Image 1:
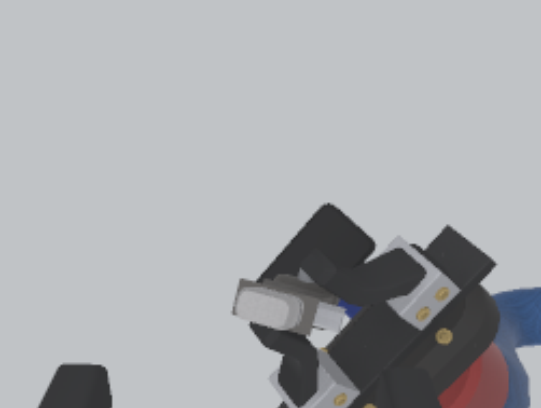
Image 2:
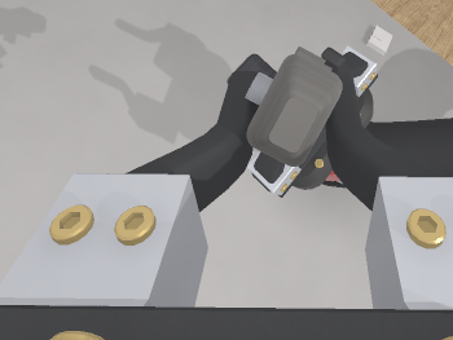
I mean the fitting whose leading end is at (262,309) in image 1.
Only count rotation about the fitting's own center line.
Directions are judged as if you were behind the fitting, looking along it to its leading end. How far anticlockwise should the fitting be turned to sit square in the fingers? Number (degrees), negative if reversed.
27
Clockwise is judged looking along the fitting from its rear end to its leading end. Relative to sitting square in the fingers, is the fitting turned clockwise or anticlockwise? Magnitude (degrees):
clockwise, 27°
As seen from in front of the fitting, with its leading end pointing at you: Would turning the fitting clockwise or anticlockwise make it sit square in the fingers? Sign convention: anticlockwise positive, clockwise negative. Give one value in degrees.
-27
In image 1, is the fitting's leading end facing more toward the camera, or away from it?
toward
